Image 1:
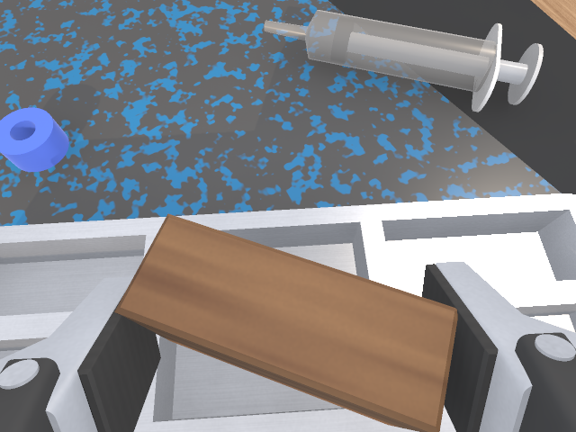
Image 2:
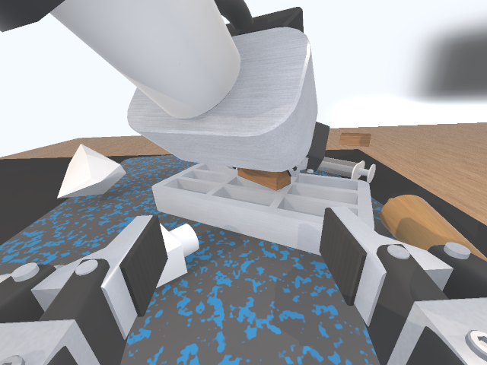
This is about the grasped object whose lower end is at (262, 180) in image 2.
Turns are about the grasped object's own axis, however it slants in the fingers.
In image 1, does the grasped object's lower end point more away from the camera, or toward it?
Away
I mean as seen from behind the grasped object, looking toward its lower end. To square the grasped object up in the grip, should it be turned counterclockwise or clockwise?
Counterclockwise
